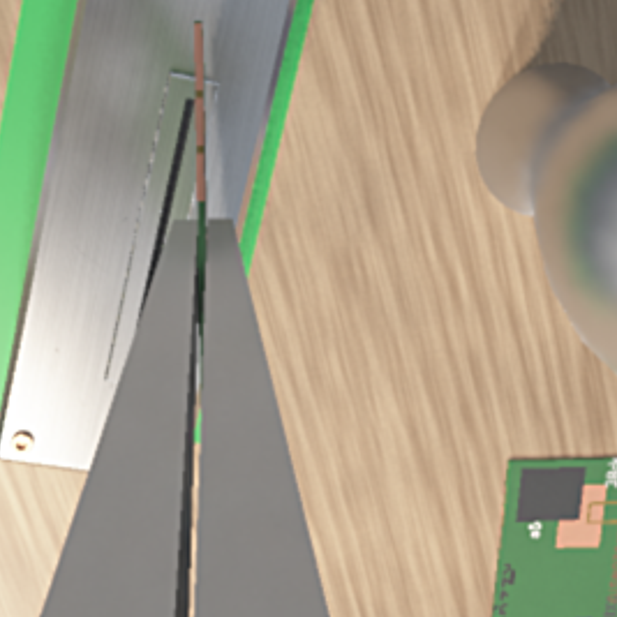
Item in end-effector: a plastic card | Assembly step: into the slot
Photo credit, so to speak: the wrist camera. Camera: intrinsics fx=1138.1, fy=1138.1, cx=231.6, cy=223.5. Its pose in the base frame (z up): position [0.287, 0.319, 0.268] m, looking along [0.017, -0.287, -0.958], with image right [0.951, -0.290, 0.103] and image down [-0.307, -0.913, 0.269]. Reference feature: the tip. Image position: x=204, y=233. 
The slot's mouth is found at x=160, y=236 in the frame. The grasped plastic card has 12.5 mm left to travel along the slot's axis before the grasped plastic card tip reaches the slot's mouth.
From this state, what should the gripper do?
Swing the plastic card's rear end 14° away from the viewer, pivoting on its tip. Turn it 13° clockwise, as seen from its rear end. Shift the plastic card 8.2 mm to the left and 2.6 mm away from the viewer. Then guide it straight in.
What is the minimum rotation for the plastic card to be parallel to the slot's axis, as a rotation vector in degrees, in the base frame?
[14, 1, 0]
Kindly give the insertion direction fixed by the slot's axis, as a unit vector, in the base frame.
[0.00, 0.00, -1.00]
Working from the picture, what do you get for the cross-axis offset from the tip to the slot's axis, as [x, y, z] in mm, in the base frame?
[-8.4, -1.7, 0.0]
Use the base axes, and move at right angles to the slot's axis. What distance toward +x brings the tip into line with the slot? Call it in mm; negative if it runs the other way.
-8.4
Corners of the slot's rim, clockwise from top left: x=185, y=100, x=194, y=102, x=137, y=365, x=128, y=363
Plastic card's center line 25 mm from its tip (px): x=204, y=241
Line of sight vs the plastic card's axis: 3°
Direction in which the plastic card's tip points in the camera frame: [-0.02, -0.04, 1.00]
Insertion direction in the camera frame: [-0.10, -0.27, 0.96]
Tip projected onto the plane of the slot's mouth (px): x=199, y=215
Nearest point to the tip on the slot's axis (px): x=163, y=256
